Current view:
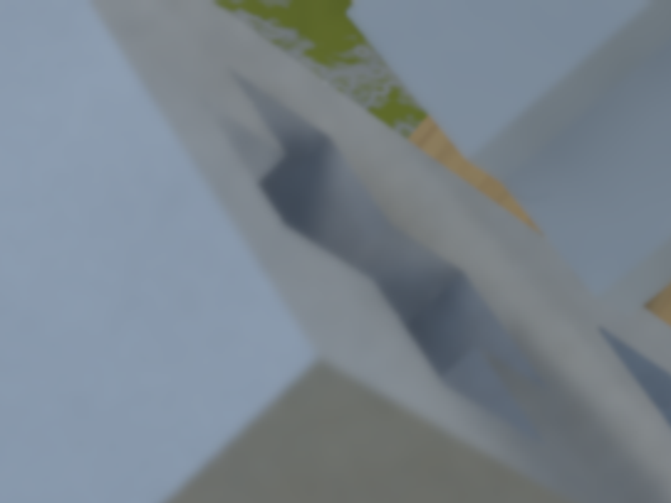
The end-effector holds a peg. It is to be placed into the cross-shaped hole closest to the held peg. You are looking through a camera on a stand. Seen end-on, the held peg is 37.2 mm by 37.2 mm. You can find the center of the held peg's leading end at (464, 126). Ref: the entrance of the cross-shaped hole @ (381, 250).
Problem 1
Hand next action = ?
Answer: Swing the peg's back end 3 deg up in the image and 4 deg towards the camera, pivoting on its leading end. Twist it 24 deg clockwise, as seen from its back end. Shift the peg 2.5 mm down in the image and 6.0 mm towards the camera. Then guide it straight in.

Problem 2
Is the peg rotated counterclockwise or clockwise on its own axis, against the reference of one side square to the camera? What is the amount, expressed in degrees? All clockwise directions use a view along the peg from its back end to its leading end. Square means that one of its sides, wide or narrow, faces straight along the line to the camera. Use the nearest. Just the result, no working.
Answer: clockwise, 16 deg

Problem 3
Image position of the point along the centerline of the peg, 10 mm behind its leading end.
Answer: (566, 39)

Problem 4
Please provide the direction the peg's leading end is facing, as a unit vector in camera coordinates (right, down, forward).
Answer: [-0.72, 0.61, 0.33]

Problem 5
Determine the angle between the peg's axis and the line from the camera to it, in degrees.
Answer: 86 deg

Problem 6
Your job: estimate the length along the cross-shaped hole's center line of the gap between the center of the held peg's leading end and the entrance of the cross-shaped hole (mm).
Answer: 10.2 mm

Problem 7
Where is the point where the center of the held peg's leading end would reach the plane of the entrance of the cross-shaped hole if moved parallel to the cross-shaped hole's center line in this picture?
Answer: (370, 217)

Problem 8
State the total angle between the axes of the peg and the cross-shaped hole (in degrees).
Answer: 5 deg
